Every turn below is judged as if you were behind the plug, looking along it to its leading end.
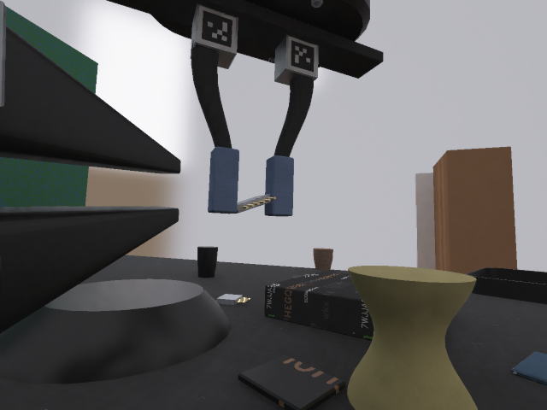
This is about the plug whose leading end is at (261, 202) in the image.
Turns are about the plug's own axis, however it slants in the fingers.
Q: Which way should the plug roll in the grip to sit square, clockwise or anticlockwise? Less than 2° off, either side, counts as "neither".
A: Anticlockwise

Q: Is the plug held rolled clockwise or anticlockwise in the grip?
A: Clockwise
